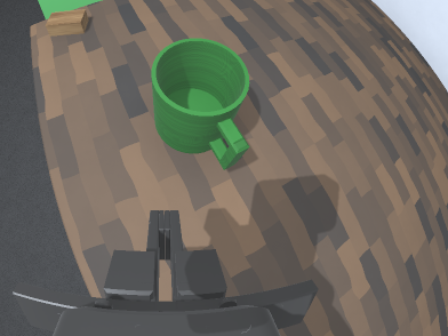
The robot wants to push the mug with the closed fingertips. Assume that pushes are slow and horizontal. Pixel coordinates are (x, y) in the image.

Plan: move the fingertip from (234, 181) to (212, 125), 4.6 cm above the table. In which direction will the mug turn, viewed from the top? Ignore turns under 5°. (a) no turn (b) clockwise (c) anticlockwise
a
